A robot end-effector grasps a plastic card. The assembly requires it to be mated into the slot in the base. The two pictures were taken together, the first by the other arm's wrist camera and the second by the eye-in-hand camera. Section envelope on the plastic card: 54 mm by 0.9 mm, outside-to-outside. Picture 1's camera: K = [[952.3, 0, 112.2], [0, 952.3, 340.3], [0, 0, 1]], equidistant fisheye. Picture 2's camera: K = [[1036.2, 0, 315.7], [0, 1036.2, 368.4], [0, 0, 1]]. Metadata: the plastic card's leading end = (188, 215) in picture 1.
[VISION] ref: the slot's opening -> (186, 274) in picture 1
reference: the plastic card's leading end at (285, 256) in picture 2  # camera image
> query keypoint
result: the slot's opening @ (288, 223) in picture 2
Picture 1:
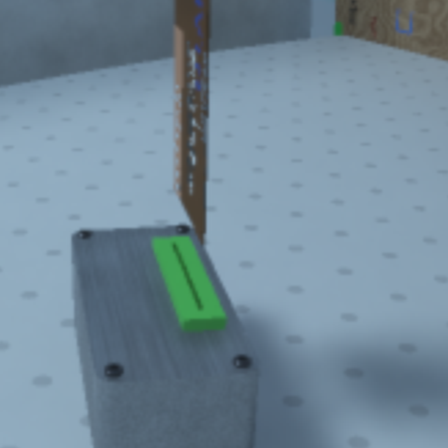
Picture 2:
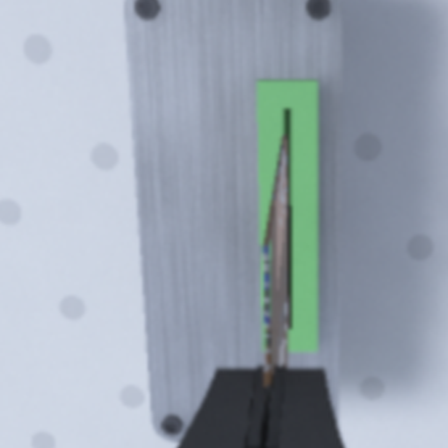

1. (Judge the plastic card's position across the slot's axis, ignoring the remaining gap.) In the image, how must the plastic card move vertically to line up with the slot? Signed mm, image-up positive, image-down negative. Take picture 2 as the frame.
+1.6 mm
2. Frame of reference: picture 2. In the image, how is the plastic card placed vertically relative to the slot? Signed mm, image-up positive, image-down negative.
-1.6 mm
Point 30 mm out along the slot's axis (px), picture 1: (188, 193)
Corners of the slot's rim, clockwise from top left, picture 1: (171, 244), (176, 243), (203, 308), (198, 309)
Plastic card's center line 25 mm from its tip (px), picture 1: (189, 144)
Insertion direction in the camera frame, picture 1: [0.02, 0.87, 0.49]
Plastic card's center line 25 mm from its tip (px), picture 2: (282, 292)
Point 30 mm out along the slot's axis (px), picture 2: (285, 259)
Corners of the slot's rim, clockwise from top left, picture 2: (283, 111), (290, 111), (292, 327), (286, 327)
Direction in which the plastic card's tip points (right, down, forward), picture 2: [0.00, -0.39, 0.92]
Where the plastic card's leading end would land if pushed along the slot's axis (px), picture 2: (288, 230)
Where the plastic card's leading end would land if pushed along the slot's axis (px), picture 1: (187, 276)
